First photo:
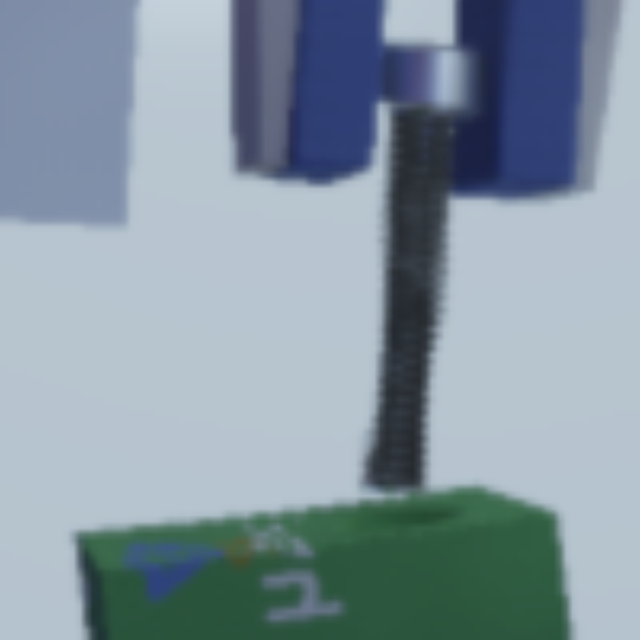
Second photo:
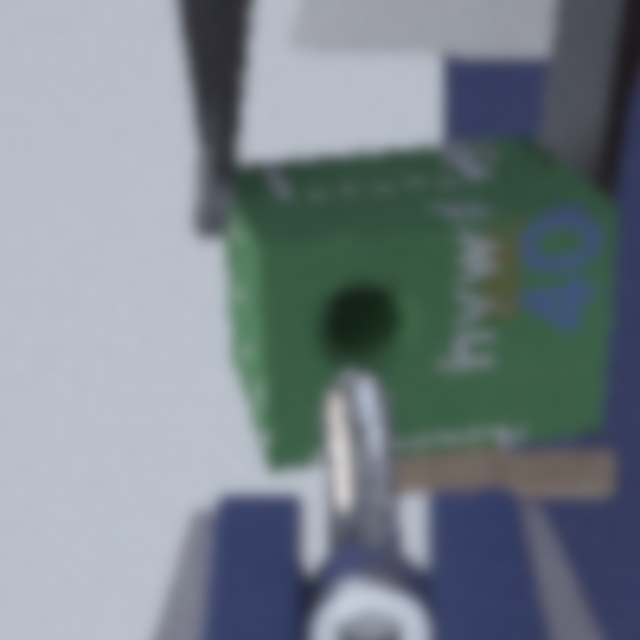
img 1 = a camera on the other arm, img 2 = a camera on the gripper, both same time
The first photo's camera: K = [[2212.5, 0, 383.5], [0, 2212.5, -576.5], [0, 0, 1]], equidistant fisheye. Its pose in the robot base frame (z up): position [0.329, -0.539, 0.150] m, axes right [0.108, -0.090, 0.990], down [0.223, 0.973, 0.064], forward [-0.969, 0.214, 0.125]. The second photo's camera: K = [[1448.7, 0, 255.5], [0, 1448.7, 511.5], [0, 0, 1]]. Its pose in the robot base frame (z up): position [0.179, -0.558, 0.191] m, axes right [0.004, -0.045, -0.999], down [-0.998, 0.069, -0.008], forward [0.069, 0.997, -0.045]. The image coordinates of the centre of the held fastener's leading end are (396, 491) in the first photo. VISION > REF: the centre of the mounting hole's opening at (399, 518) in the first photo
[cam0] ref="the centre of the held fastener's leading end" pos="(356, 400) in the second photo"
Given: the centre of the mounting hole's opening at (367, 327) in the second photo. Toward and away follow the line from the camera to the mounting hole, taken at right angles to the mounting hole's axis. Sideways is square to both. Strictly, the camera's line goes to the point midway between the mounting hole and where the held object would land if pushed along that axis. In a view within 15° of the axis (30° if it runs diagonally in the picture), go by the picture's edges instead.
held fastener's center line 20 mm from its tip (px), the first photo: (414, 238)
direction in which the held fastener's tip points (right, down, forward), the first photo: [-0.07, 0.91, -0.41]
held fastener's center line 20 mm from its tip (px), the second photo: (363, 520)
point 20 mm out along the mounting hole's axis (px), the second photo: (425, 428)
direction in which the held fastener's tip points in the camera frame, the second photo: [0.03, -0.54, 0.84]
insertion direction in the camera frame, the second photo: [-0.16, -0.50, 0.85]
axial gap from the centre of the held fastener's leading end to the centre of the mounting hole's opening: 0.1 cm
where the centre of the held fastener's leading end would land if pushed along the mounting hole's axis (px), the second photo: (353, 394)
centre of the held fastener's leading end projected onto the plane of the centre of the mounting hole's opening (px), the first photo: (398, 507)
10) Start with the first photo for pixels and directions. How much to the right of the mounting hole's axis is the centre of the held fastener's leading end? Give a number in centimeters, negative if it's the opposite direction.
0.0
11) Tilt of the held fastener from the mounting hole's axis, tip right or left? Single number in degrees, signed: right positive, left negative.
-10
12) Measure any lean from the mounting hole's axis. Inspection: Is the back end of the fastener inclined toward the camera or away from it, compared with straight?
The back end is inclined 4° away from the camera.
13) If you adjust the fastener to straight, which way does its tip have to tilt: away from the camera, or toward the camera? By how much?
Away from the camera, 4 degrees
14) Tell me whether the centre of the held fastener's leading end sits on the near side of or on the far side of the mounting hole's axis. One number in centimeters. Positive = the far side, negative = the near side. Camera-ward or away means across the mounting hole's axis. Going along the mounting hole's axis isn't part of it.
0.7
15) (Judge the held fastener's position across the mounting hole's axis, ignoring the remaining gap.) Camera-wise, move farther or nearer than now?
Nearer
